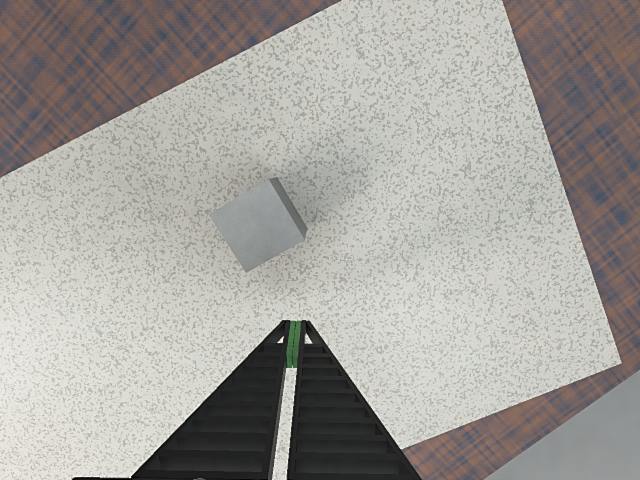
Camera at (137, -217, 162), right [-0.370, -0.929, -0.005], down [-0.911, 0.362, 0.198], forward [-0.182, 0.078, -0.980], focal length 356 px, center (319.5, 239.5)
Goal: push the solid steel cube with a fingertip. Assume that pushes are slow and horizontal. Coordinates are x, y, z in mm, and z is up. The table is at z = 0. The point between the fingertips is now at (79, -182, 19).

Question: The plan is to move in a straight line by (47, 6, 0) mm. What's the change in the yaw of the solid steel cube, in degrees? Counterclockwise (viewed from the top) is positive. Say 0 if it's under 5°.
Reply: -44

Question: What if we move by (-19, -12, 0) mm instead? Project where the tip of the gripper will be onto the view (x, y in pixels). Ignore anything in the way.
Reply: (338, 354)
